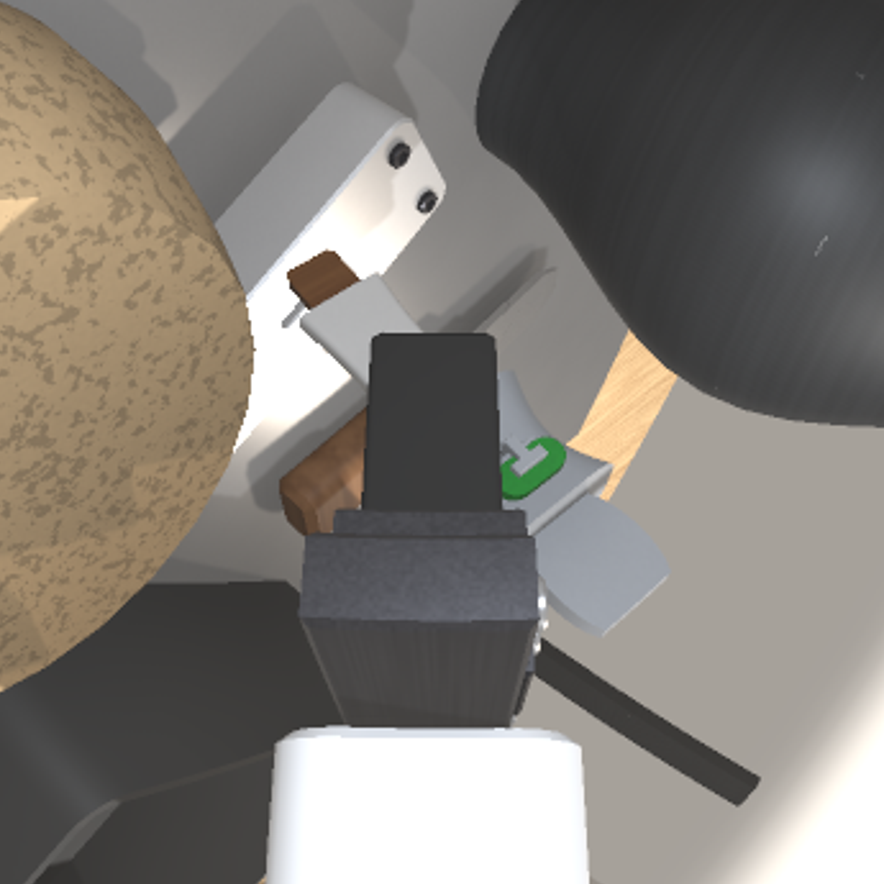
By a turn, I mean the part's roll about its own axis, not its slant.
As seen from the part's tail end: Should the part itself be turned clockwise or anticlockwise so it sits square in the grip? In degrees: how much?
0°
